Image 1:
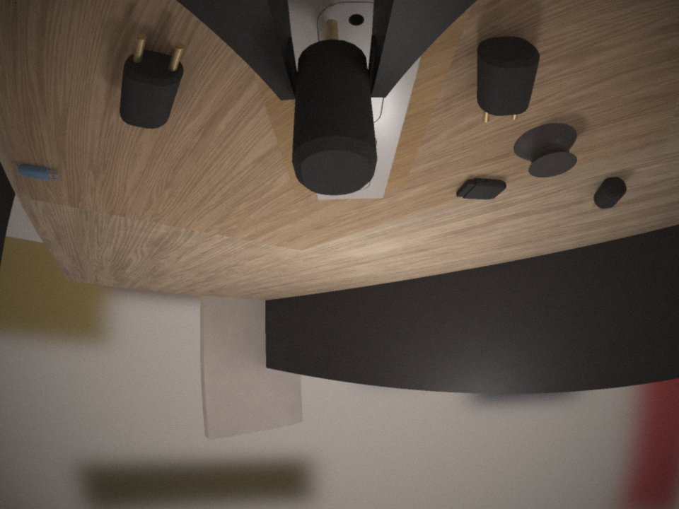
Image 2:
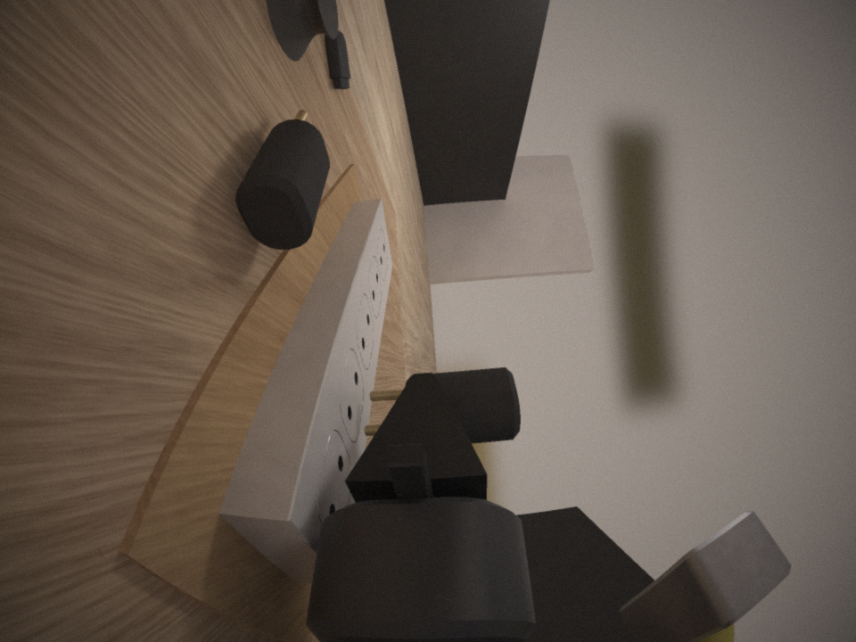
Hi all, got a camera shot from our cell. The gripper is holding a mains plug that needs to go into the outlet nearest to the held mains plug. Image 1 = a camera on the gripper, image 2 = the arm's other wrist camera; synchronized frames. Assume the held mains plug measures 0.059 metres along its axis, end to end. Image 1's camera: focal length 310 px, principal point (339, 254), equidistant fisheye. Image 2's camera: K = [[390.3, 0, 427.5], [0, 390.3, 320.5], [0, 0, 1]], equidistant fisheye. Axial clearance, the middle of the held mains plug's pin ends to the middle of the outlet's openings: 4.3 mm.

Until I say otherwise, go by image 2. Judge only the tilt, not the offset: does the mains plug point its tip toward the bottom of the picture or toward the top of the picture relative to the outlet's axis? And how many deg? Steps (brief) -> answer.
Tip at (367, 412)
50 mm back along its center line: (491, 404)
If it were straight, that would be at (491, 404)
The difference has a component of 0.0 px toward the bottom of the picture
At about 2.49 px/mm, that's 0.0 / 2.49 = 0.0 mm
Its back end leans asin(0.0 / 50) = 0° that way
Answer: 0°

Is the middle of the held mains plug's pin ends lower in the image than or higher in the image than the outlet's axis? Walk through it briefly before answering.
Tip at (367, 412), outlet at (353, 395)
Gap along the axis ≈ 4.3 mm
Pushed straight in, it lands at (357, 413)
Its miss has a component of 18.5 px toward the bottom of the picture
Scale that way ≈ 2.47 px/mm
Offset = 18.5 / 2.47 = 7.5 mm
Answer: lower

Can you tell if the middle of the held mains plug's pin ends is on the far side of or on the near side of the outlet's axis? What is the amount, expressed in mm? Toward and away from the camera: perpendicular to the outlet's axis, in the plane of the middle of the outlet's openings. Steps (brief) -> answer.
Image 2: tip at (367, 412), outlet at (353, 395)
Image 1: tip at (331, 42), outlet at (355, 38)
Let g be the gap along the axis, d the offset away from image 2's camera, and s the offset downward in image 2
s ≈ 7.5 mm
In image 2 it looks 5.6 mm out along the axis: 0.97 g + 0.26 d - 0.01 s = 5.6
In image 1 it looks -9.1 mm across the axis (right is positive): -0.8 d - 0.61 s = -9.1
Solving: g = 4.3 mm, d = 5.7 mm
Answer: 5.7 mm to the far side

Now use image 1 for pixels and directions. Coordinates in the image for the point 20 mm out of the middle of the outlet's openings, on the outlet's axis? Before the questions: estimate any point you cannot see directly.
(359, 71)

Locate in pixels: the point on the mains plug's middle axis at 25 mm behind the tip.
(332, 86)

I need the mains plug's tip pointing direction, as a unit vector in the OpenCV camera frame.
[-0.03, -0.97, 0.23]

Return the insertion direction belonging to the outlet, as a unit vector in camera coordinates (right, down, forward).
[-0.03, -0.97, 0.23]

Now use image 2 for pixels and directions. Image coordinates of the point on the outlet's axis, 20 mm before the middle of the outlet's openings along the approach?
(402, 392)

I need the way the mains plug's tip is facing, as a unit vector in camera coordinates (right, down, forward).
[-0.99, 0.08, 0.06]

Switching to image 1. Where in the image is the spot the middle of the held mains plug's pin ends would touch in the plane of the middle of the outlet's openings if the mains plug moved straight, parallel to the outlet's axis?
(331, 36)
